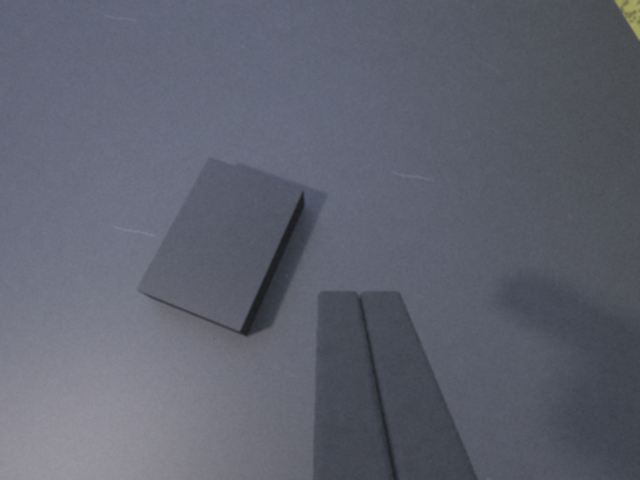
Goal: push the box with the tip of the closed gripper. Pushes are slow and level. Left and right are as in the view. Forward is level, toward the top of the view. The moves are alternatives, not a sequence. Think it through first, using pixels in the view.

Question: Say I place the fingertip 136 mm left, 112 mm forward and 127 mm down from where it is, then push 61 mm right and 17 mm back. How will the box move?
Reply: Center of mass: [227, 243]
Path: [133, 182] to [222, 205]
Looking along the push, its line passes 25 mm left of the center of mass.
Pushing on the left turns it clockwise.
Answer: It slides, and turns clockwise by about 15° (seen from above).

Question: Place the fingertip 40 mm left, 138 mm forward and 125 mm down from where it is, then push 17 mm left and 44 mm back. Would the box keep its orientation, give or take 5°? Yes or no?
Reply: Center of mass: [227, 243]
Path: [278, 145] to [249, 203]
Looking along the push, its line passes 1 mm left of the center of mass.
That leaves almost no lever to turn it.
Answer: Yes
